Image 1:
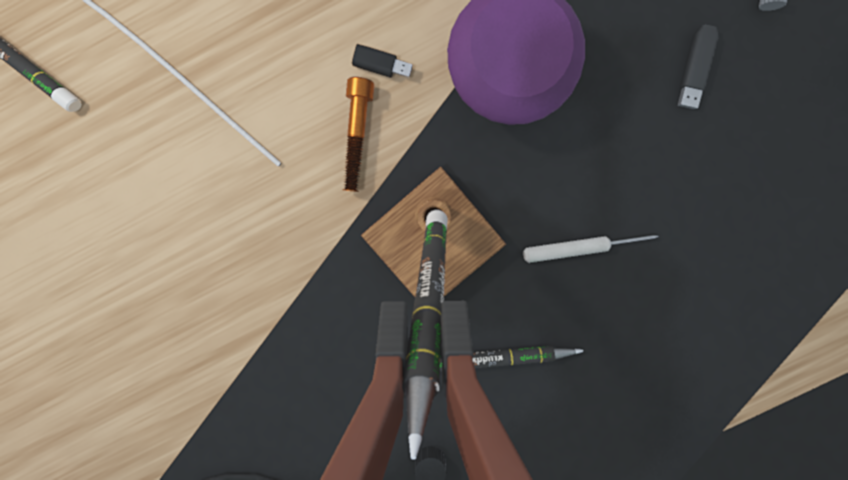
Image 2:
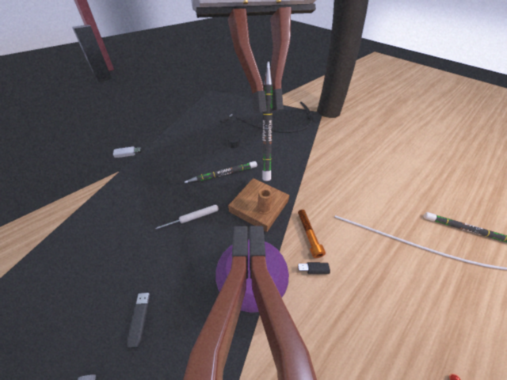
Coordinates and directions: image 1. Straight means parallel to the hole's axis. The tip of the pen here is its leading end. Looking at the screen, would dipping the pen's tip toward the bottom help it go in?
Yes

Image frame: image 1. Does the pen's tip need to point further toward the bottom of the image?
Yes

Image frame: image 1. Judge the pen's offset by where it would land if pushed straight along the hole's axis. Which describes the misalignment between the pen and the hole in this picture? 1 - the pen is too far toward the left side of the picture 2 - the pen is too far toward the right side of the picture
2

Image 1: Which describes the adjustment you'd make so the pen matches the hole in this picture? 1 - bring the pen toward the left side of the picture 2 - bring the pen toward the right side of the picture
1

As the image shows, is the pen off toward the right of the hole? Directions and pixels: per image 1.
Yes

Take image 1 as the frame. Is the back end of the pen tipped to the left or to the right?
left

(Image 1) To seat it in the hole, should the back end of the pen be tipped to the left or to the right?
right

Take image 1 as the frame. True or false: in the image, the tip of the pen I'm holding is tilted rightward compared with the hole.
True
